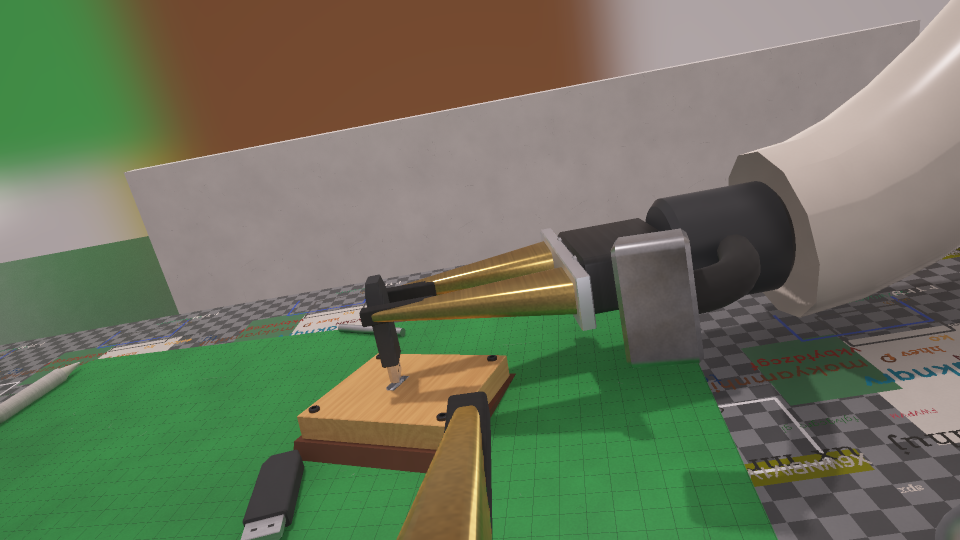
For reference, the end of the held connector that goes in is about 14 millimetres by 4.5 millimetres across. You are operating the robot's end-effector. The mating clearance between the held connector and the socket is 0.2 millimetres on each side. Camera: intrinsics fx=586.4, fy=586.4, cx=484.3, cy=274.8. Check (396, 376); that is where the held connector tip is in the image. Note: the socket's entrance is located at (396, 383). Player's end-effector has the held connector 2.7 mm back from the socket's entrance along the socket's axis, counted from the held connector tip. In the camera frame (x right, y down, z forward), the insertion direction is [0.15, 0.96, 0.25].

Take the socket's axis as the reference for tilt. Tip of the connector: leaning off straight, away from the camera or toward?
Away
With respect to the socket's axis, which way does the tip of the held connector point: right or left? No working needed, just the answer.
Right
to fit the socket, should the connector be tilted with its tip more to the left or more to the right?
left
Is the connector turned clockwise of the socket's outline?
No.
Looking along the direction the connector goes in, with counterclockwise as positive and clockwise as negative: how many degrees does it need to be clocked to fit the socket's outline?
-25°
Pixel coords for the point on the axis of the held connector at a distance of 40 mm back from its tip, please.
(377, 298)
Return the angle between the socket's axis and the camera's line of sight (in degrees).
67 degrees
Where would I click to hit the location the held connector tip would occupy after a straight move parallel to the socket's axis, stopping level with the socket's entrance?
(397, 381)
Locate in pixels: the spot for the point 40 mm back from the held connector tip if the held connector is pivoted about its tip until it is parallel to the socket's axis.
(379, 296)
